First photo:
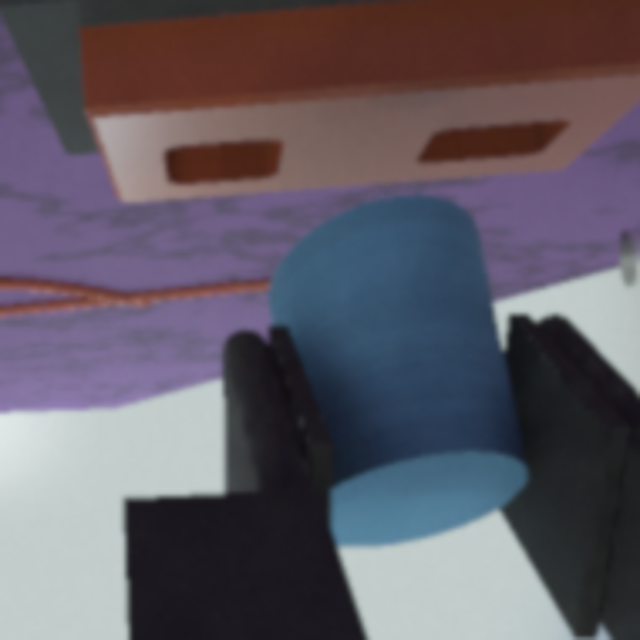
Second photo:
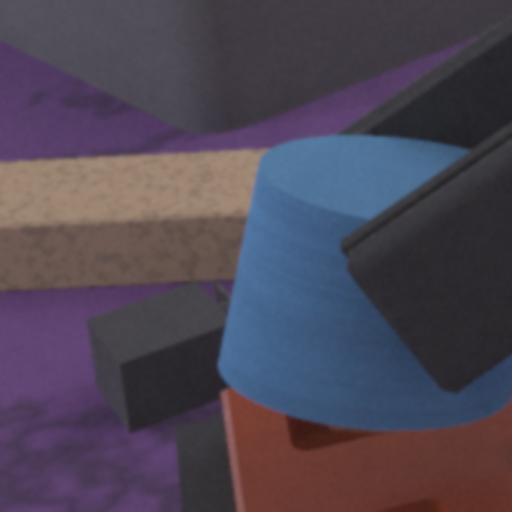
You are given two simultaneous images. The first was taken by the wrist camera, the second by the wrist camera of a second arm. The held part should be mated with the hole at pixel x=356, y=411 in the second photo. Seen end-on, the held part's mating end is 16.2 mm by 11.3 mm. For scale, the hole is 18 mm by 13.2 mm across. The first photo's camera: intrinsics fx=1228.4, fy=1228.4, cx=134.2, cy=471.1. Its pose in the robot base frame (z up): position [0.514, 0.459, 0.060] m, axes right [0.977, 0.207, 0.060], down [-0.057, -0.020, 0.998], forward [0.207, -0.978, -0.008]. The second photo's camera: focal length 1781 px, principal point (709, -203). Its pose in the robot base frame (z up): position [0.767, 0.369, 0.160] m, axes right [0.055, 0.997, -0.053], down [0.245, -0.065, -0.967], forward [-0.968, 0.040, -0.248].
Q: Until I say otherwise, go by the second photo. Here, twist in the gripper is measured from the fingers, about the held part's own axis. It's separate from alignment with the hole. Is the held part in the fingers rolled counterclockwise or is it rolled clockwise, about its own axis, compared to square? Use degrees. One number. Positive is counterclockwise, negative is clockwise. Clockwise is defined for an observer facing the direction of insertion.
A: 0.5
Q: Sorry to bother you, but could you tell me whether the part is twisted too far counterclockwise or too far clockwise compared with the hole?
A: Clockwise
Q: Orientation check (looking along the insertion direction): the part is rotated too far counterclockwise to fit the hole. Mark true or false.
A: False
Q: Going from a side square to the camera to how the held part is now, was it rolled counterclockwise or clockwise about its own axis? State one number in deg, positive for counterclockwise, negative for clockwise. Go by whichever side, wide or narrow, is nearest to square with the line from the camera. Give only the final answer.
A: 11.2
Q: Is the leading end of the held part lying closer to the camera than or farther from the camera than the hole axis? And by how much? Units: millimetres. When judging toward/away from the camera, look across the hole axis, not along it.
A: closer, 15.2 mm
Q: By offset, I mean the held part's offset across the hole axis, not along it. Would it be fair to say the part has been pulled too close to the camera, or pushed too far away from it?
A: pulled
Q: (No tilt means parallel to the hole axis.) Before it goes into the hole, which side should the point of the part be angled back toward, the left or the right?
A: It should be angled back toward the right.
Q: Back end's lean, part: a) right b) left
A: a
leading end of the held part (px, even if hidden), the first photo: (362, 229)
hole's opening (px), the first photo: (222, 163)
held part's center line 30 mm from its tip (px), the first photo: (405, 482)
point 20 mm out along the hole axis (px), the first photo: (233, 339)
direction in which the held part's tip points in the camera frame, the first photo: [-0.10, -0.95, 0.29]
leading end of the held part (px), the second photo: (360, 418)
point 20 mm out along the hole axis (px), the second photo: (340, 276)
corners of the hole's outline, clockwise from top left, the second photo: (282, 400), (414, 370), (431, 421), (292, 454)
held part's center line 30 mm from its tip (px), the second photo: (408, 200)
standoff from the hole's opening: 8.5 mm
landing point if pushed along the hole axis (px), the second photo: (367, 477)
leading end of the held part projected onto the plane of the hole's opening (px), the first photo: (357, 154)
